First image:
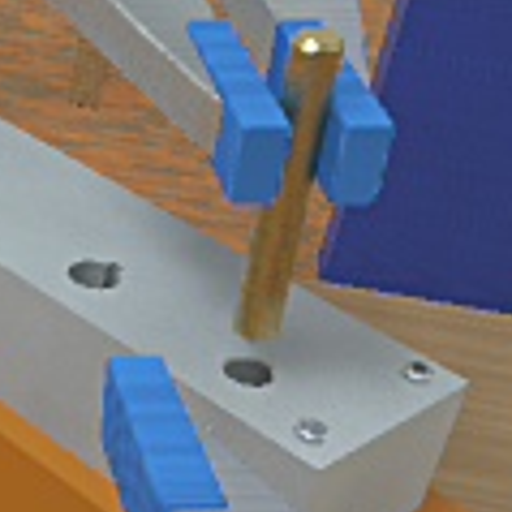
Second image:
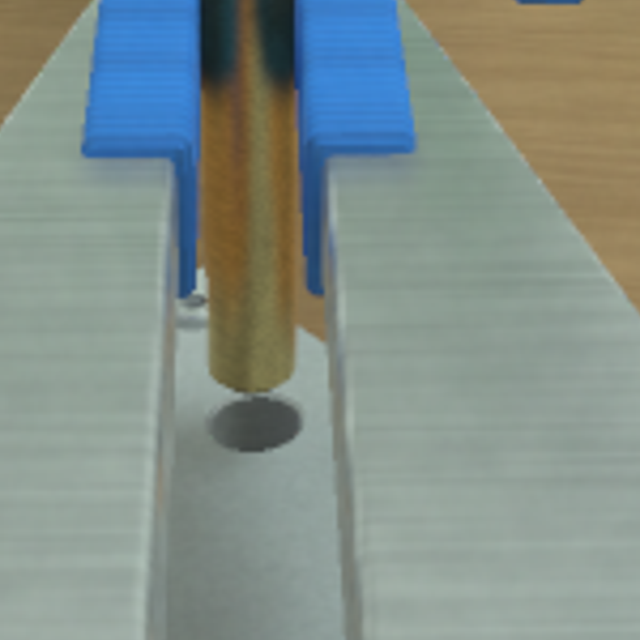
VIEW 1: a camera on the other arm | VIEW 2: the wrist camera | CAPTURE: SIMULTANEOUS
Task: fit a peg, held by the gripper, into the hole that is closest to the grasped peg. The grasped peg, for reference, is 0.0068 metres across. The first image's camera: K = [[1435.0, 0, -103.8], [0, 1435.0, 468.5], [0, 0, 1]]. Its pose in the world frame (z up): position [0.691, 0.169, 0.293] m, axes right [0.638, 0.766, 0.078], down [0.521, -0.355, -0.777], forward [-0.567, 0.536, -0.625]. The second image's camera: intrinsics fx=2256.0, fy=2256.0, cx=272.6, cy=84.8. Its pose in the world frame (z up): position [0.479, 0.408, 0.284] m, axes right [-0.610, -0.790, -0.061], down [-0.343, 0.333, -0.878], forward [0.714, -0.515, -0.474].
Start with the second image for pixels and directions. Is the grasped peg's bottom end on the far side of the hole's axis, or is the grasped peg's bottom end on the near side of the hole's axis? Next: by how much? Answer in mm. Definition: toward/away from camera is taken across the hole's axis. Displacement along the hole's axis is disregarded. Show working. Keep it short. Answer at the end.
The second image: tip at (251, 374), hole at (255, 420)
The first image: tip at (254, 332), hole at (248, 370)
Let g be the gap along the axis, d the offset away from the second image's camera, and s the offset to the right in the second image
s ≈ 0.0 mm
In the second image it looks 3.5 mm out along the axis: 0.8 g + 0.6 d = 3.5
In the first image it looks 5.5 mm out along the axis: 0.84 g - 0.49 d - 0.22 s = 5.5
Solving: g = 5.6 mm, d = -1.6 mm
Final answer: near side, 1.6 mm
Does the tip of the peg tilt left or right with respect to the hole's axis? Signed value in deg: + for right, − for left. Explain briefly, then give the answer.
Tip at (251, 374)
30 mm back along its center line: (247, 24)
If it were straight, that would be at (223, 26)
The difference has a component of 23.8 px right
At about 14.16 px/mm, that's 23.8 / 14.16 = 1.7 mm
Its back end leans asin(1.7 / 30) = 3° that way, so its tip points left
Final answer: -3
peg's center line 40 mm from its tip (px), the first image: (311, 70)
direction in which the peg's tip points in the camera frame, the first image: [-0.02, 0.77, 0.63]
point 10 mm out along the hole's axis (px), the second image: (246, 315)
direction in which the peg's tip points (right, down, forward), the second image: [0.01, 0.88, 0.47]
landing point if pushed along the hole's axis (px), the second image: (256, 432)
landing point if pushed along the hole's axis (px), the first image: (245, 364)
